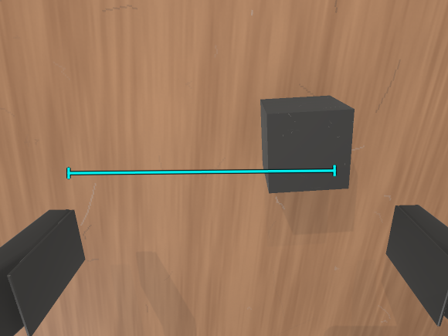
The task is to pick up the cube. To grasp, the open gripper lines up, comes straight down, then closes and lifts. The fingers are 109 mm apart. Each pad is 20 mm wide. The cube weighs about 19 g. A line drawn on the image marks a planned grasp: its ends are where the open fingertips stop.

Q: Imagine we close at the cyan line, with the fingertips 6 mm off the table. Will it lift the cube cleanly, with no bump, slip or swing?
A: No.
